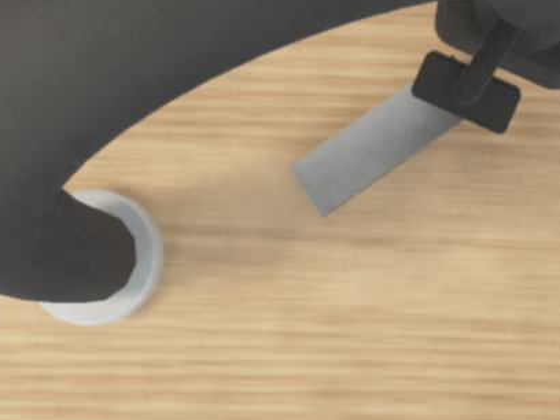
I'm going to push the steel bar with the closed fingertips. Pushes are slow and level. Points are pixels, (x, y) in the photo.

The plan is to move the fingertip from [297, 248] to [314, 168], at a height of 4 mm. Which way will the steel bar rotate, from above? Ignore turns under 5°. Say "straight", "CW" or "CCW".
CW
